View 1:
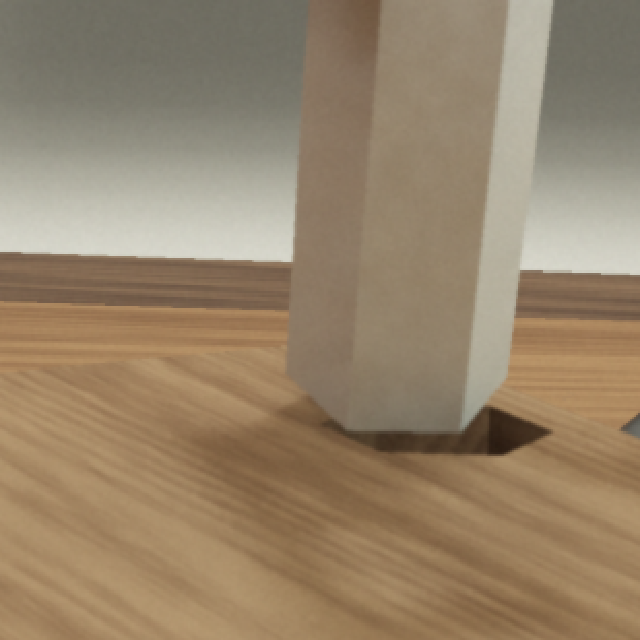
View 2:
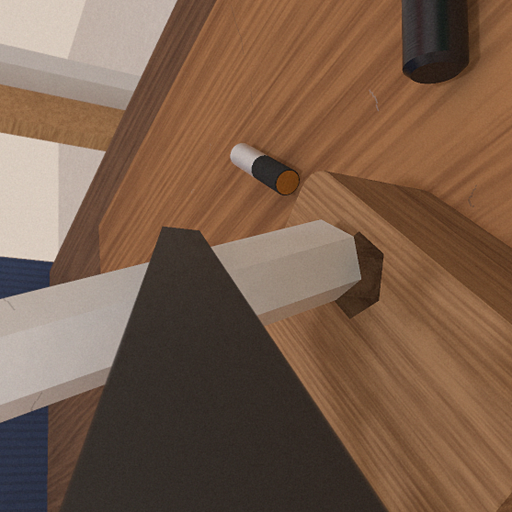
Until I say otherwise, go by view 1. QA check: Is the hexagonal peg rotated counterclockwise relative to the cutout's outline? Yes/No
Yes

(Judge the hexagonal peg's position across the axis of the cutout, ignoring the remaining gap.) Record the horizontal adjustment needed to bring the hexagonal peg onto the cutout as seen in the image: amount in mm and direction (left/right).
3.8 mm right

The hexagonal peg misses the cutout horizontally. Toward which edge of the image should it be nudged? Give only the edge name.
right

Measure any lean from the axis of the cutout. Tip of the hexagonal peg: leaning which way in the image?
Left

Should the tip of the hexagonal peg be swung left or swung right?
It should be swung right.

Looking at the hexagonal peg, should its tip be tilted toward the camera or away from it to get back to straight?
toward

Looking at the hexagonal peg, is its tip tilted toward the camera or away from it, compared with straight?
away

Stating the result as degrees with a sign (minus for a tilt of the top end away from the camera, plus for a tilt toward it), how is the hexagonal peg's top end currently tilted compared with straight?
+21°

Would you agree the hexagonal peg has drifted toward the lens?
No

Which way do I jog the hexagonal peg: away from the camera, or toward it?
toward

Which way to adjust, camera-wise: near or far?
Near.
